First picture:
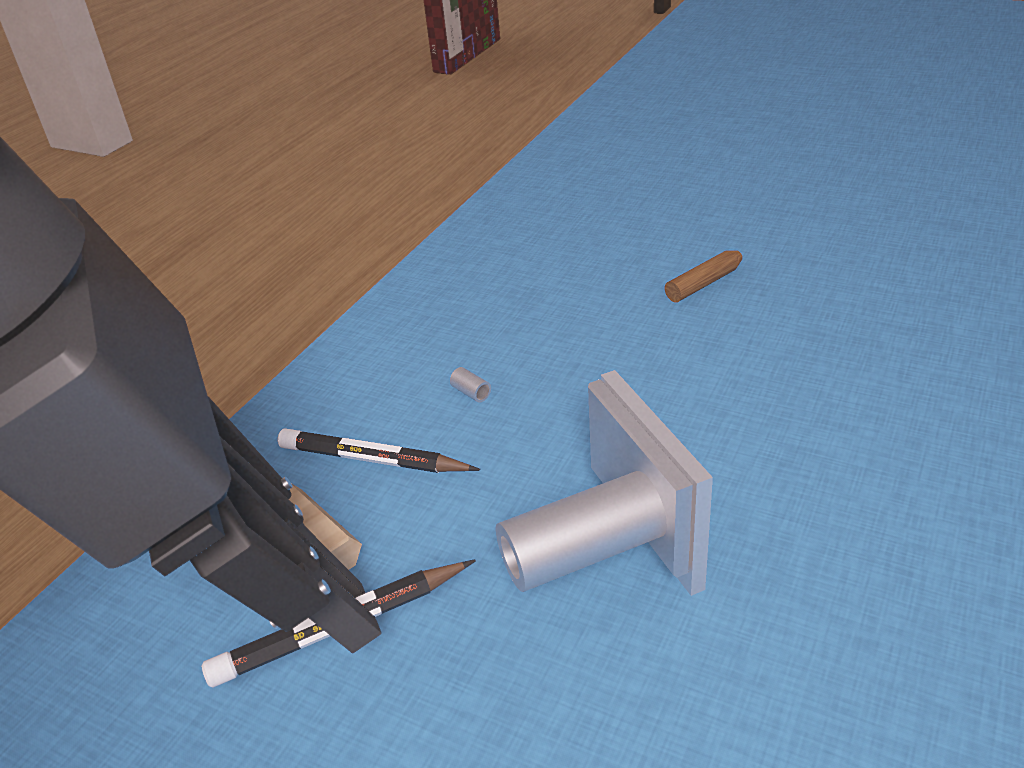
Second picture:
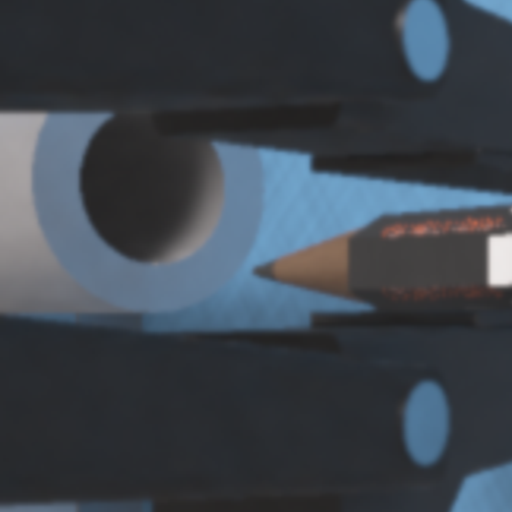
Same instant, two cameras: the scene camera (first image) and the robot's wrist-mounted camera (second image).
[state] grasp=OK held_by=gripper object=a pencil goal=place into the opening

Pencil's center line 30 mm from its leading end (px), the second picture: (459, 260)
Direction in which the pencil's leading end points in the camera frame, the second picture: [-0.77, 0.03, 0.64]
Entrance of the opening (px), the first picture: (510, 557)

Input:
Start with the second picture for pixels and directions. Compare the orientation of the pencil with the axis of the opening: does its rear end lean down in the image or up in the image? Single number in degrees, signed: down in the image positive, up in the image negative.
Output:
-1
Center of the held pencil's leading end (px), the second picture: (255, 271)
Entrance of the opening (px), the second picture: (154, 184)
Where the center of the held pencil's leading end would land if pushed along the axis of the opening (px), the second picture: (198, 273)
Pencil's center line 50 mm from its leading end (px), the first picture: (346, 615)
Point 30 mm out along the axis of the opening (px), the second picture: (330, 167)
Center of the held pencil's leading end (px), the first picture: (475, 560)
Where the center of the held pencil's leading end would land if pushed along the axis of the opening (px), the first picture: (501, 550)

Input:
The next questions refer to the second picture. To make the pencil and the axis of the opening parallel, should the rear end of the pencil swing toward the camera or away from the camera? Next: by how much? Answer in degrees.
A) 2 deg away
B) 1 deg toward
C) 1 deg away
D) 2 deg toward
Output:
D

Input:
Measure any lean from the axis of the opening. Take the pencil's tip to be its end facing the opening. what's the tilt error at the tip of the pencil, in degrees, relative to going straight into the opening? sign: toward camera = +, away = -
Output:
+2°

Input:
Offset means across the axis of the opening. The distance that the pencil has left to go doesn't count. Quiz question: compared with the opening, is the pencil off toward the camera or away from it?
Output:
Away from it

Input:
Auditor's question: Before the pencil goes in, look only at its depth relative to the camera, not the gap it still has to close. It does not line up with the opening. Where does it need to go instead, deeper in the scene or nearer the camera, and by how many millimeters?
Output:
Nearer the camera, 4.3 mm

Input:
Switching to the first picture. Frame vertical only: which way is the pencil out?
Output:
Toward the top

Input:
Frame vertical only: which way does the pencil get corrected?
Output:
Toward the bottom
